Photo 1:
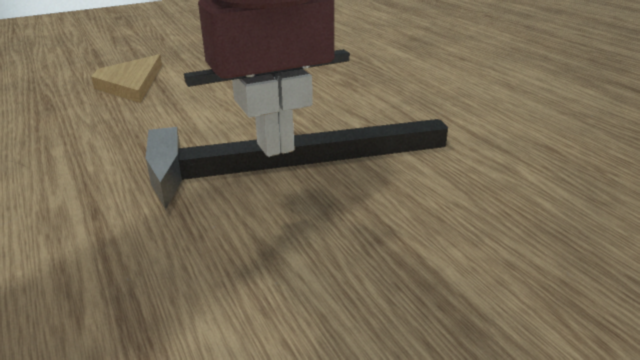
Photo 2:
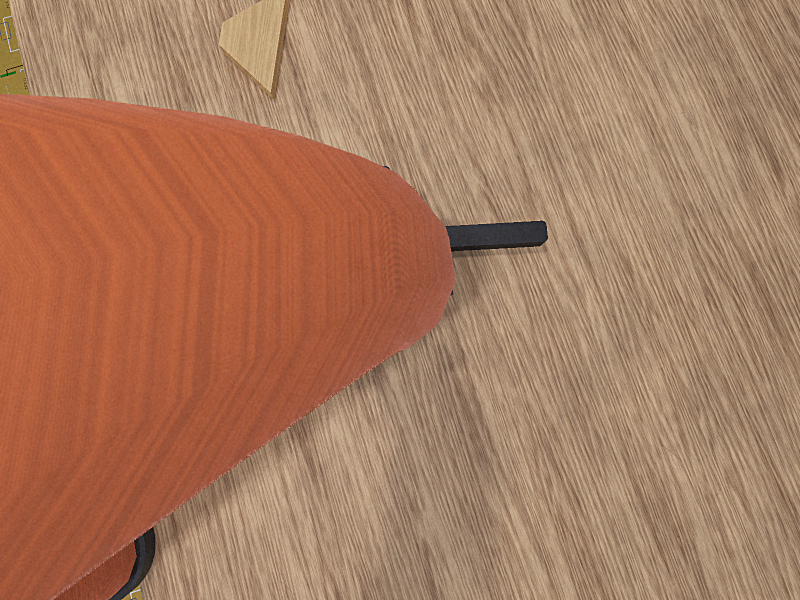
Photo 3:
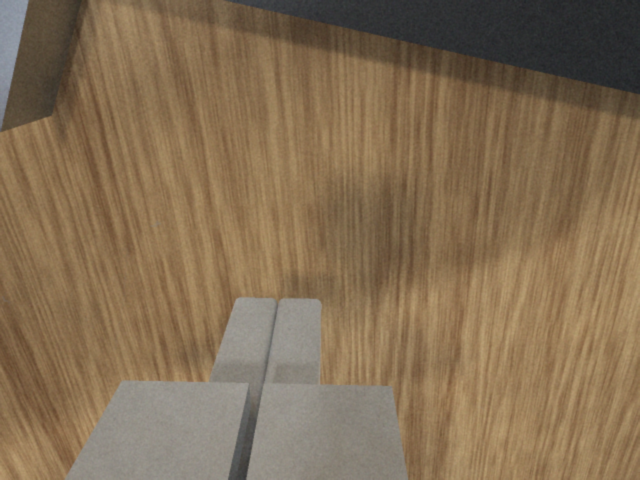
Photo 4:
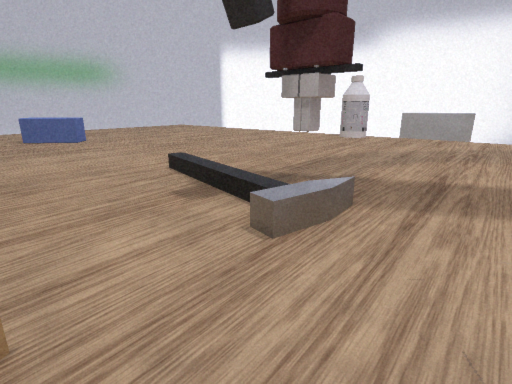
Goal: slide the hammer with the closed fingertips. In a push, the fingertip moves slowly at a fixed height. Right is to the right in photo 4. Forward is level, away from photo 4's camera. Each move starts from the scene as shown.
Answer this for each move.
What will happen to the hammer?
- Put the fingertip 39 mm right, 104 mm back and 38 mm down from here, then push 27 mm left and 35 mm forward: It slides, and turns counterclockwise by about 25° (seen from above).
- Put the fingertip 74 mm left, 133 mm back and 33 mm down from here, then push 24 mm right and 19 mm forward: It slides along with almost no turn.
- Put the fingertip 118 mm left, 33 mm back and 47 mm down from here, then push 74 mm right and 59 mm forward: It slides, and turns clockwise by about 35° (seen from above).
